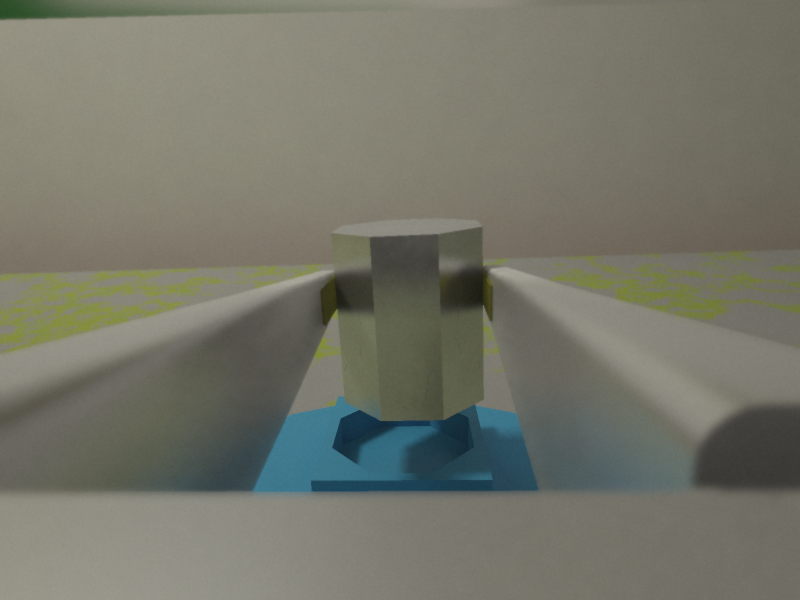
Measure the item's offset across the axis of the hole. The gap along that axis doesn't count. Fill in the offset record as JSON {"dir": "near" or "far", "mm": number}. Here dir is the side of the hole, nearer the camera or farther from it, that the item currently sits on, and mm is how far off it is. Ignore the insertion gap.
{"dir": "near", "mm": 1.2}
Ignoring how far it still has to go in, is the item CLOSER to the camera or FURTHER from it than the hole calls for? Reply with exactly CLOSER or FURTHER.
CLOSER
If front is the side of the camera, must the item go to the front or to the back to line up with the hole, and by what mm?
To the back, 1.2 mm.
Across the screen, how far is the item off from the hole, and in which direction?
3.5 mm to the right
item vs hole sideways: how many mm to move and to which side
3.5 mm, left
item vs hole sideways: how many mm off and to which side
3.5 mm, right
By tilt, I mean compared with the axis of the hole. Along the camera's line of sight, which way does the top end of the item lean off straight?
Away from the camera
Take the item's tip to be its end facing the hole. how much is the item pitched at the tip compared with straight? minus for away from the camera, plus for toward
+2°
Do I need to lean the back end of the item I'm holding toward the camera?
Yes.
